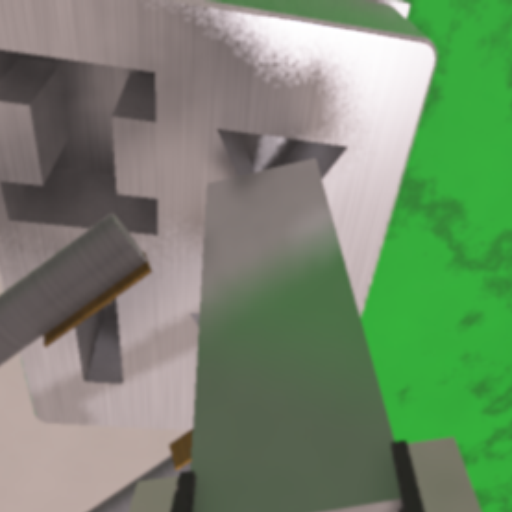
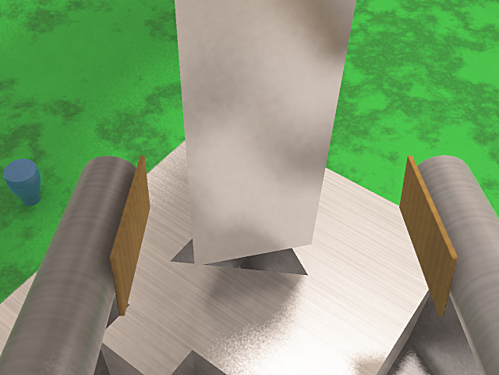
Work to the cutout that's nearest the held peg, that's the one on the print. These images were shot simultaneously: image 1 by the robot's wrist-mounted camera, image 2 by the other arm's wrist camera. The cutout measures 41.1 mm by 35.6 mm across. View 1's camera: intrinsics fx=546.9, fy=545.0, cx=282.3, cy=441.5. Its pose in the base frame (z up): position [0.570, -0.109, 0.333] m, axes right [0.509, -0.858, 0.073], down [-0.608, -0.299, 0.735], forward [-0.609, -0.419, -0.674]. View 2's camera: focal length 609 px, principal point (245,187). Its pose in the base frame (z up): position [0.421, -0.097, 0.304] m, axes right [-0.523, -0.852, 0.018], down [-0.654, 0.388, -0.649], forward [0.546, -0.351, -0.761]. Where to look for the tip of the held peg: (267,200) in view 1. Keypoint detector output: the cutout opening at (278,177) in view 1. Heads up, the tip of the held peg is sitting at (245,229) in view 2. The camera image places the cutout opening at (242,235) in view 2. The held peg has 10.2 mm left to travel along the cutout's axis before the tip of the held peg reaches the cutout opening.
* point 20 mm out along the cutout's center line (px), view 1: (283,204)
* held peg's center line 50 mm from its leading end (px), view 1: (277,288)
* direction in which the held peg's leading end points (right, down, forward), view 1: [-0.07, -0.74, 0.67]
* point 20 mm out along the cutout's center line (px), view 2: (243,194)
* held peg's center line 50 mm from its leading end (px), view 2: (250,99)
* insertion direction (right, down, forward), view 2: [-0.02, 0.65, 0.76]
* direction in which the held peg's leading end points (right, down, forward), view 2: [-0.02, 0.64, 0.77]
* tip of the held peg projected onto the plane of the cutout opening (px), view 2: (245,249)
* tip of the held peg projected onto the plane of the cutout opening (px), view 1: (265,187)
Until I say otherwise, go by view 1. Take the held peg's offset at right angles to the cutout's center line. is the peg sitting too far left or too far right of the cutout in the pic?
too far left
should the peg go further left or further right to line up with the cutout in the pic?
further right
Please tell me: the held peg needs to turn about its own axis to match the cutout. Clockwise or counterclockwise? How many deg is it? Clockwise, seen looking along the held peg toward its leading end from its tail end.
clockwise, 20 degrees
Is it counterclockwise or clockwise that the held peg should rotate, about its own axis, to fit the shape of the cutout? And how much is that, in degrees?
clockwise, 20 degrees
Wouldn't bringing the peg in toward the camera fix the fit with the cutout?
Yes
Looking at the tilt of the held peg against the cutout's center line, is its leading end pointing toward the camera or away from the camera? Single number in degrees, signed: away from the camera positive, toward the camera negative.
0
